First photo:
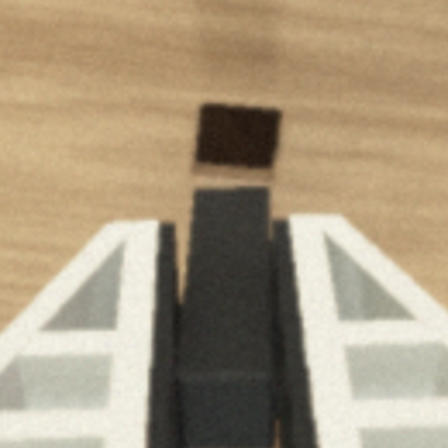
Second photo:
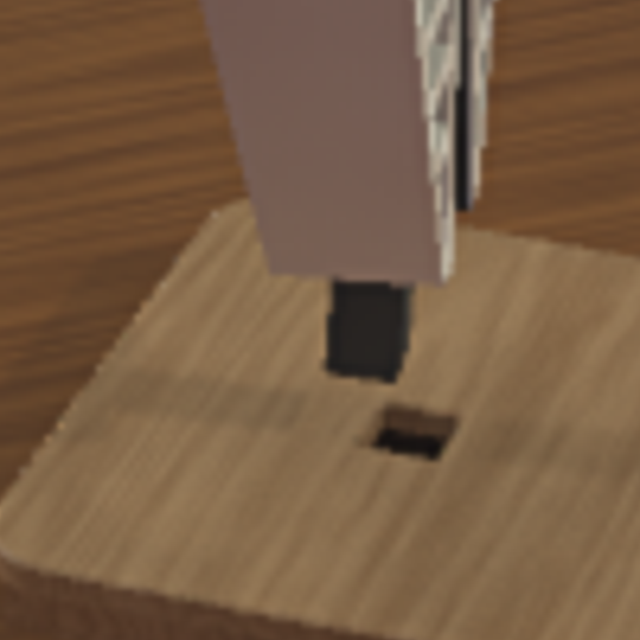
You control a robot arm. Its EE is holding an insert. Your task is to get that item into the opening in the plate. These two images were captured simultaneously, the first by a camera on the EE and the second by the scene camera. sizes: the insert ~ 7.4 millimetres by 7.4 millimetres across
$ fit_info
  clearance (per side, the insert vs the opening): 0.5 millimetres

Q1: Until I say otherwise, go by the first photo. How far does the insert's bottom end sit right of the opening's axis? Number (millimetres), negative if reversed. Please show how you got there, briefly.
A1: Tip at [232, 218], opening at [237, 145]
Gap along the axis ≈ 6.8 mm
Pushed straight in, it lands at [232, 185]
Its miss has a component of 5.8 px left
Scale that way ≈ 9.74 px/mm
Offset = 5.8 / 9.74 = 0.6 mm
So: -0.6
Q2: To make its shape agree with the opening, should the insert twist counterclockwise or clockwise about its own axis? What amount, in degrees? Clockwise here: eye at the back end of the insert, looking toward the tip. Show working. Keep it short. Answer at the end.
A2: Across its tip, its midline runs from [199, 218] to [266, 217]
Matched to the opening, that would run from [199, 214] to [265, 221]
So it's rolled about 8° counterclockwise
So: Clockwise, 8 deg
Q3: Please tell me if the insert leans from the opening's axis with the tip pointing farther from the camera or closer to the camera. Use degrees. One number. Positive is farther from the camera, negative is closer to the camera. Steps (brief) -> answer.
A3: If it were straight, the insert would be seen about 31° from end-on
It's seen about 28° from end-on
Its back end leans 31 - 28 = 3° closer to the camera, so its tip points farther from the camera
So: 3
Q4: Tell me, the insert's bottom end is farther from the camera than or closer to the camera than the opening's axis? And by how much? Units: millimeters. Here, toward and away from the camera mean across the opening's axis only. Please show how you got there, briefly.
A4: The first photo: tip at [232, 218], opening at [237, 145]
The second photo: tip at [366, 362], opening at [409, 429]
Let g be the gap along the axis, d the offset away from the first photo's camera, and s the offset to the right in the first photo
s ≈ -0.6 mm
In the first photo it looks 7.2 mm out along the axis: 0.45 g + 0.89 d + 0.01 s = 7.2
In the second photo it looks 6.5 mm out along the axis: 0.84 g + 0.1 d - 0.53 s = 6.5
Solving: g = 6.8 mm, d = 4.7 mm
So: Farther, 4.7 mm
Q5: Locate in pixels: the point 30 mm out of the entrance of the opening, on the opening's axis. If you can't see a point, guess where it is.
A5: [240, 317]
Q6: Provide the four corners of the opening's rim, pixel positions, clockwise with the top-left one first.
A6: [200, 103], [284, 111], [273, 185], [192, 177]
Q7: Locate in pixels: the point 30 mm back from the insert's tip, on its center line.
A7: [225, 406]
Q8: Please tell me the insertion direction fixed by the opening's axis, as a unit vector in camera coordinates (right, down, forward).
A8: [0.02, -0.53, 0.85]
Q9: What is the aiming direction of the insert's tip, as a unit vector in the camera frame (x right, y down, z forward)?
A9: [0.04, -0.49, 0.87]
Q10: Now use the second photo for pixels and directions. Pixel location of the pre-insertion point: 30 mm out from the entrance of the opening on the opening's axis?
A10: [416, 168]
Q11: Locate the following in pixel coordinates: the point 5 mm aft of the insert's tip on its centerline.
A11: [370, 319]
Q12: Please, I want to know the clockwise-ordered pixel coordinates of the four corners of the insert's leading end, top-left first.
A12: [340, 341], [405, 350], [393, 384], [327, 375]
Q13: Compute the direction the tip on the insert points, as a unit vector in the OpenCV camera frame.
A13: [-0.11, 0.92, 0.38]
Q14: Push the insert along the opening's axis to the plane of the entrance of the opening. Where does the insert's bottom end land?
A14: [365, 421]
